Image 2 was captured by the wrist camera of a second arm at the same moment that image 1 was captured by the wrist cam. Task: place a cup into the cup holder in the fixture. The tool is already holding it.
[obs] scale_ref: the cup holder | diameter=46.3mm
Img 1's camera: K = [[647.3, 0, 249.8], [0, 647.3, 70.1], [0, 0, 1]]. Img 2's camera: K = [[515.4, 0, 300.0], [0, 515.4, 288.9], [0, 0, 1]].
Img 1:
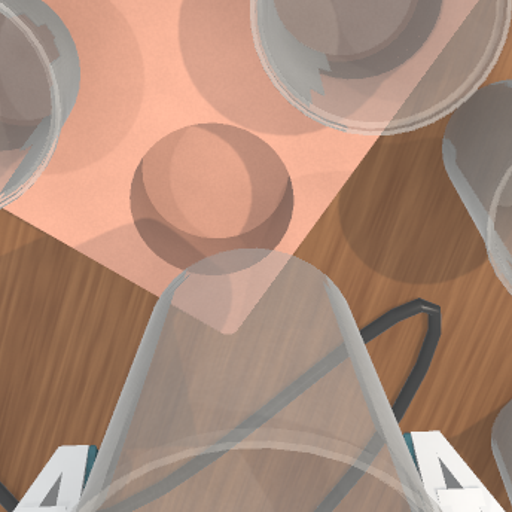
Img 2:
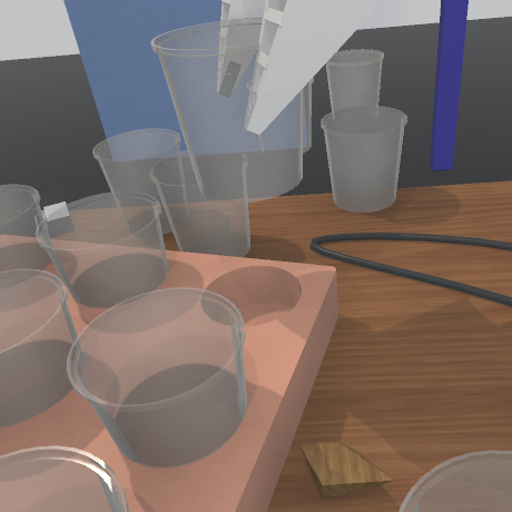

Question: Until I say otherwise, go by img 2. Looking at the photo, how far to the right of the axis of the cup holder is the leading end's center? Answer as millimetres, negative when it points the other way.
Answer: 7.8
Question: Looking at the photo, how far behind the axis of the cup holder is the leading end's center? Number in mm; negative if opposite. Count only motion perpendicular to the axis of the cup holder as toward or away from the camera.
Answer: 11.9
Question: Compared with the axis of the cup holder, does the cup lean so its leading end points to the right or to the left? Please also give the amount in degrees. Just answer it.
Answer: 0°
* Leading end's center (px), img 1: (251, 343)
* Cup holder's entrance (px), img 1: (211, 201)
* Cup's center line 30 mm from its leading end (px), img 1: (253, 459)
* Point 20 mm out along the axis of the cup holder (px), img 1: (207, 234)
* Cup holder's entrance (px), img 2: (251, 293)
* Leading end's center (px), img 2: (251, 178)
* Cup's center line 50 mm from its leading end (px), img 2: (232, 50)
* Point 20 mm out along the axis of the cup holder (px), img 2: (245, 257)
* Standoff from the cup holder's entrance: 50.2 mm
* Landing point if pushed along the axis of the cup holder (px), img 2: (265, 276)
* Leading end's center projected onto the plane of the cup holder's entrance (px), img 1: (250, 231)
